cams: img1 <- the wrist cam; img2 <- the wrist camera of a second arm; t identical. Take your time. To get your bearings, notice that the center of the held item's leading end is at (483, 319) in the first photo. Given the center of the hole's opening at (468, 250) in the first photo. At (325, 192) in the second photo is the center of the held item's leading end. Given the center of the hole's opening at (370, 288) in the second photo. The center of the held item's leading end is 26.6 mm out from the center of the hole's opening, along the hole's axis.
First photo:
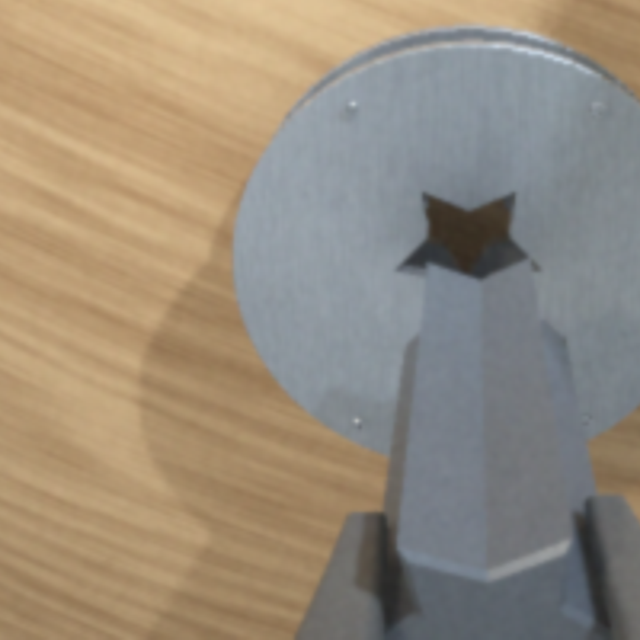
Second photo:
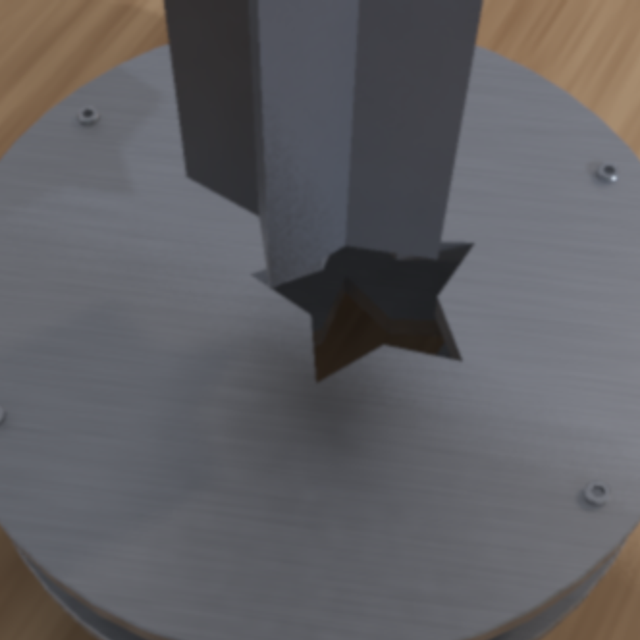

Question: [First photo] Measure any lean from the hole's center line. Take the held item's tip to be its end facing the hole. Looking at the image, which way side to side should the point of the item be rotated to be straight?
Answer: Left

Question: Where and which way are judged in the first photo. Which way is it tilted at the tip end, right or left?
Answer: right

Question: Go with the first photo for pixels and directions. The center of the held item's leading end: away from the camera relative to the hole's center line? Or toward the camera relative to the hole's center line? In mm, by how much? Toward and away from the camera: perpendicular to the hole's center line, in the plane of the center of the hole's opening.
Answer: away, 7.6 mm

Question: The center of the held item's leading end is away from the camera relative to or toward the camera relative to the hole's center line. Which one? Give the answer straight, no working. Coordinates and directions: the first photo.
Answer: away

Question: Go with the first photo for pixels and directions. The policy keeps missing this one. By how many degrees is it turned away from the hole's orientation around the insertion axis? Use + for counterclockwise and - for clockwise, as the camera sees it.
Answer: 4.0°

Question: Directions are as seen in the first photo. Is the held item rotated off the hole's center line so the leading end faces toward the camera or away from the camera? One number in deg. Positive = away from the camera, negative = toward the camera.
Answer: 0.9

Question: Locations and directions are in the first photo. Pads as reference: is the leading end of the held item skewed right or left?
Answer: right

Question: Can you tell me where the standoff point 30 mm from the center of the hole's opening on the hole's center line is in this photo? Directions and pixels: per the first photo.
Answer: (473, 299)

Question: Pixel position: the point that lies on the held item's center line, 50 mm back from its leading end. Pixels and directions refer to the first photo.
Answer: (486, 429)

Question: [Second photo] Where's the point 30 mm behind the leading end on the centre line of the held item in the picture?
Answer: (331, 23)

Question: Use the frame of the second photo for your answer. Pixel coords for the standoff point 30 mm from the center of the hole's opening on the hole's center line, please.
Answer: (378, 168)

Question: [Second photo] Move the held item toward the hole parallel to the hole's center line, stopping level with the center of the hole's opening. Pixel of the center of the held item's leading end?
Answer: (325, 296)

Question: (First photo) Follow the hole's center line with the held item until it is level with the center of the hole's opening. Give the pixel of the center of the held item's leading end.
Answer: (478, 274)
